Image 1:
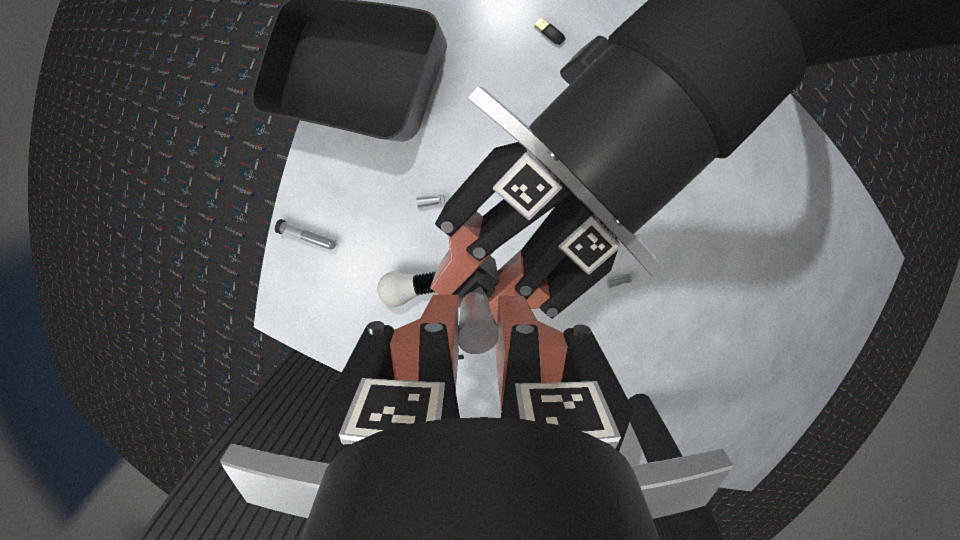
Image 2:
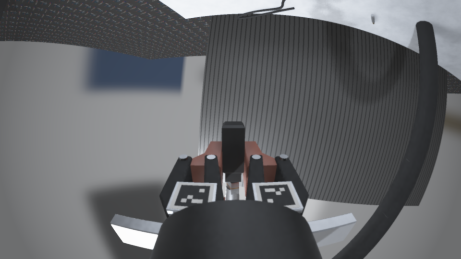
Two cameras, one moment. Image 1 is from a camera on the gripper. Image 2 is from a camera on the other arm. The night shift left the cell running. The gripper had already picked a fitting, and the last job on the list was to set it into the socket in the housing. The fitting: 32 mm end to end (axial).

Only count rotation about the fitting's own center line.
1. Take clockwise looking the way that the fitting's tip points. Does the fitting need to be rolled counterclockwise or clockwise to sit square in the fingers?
clockwise

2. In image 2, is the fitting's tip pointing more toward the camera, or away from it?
toward
